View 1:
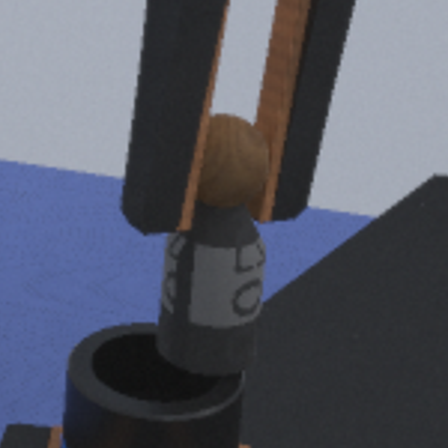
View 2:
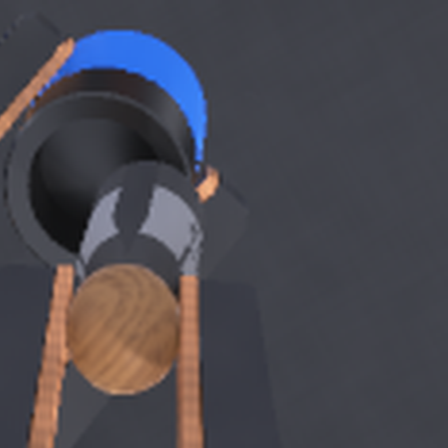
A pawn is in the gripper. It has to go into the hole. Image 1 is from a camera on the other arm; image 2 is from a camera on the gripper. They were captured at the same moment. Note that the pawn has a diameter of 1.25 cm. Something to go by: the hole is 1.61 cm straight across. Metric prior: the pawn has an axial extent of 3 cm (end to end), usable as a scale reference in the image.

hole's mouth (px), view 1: [155, 365]
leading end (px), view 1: [205, 351]
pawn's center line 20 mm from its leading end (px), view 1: [220, 197]
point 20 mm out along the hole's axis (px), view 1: [168, 209]
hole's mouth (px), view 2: [97, 188]
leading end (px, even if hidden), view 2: [150, 213]
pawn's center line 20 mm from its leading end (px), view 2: [129, 302]
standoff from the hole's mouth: 1 mm
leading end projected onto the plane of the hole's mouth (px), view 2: [151, 209]
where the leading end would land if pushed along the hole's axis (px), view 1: [205, 359]
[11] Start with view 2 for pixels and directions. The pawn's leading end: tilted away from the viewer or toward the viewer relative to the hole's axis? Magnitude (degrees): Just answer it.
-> 1° toward
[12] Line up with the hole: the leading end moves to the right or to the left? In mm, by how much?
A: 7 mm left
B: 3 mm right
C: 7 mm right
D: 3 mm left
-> A
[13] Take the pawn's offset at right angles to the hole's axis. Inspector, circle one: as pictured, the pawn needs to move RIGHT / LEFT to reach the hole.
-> Left
